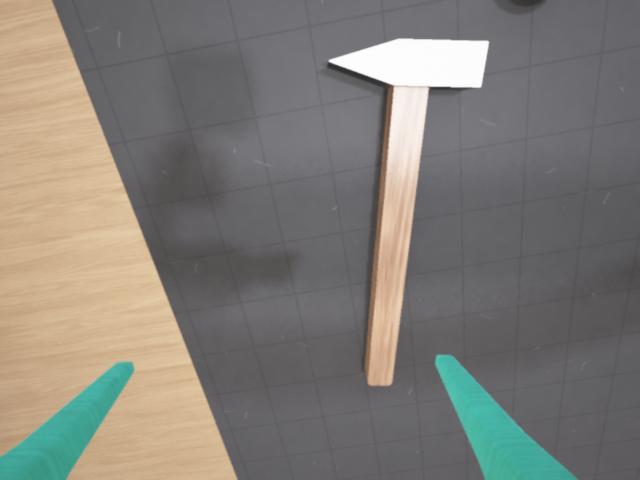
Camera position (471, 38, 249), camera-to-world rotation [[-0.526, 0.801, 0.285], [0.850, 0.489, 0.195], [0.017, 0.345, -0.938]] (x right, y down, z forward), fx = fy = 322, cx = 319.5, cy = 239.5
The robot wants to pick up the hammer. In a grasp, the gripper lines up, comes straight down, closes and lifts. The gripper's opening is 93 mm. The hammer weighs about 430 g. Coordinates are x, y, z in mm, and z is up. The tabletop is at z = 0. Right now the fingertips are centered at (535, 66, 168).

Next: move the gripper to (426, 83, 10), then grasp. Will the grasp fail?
No.

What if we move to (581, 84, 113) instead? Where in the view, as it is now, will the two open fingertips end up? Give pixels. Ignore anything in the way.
(191, 365) and (370, 361)

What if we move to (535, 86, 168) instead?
(193, 392) and (483, 385)

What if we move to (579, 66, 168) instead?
(88, 452) and (357, 446)
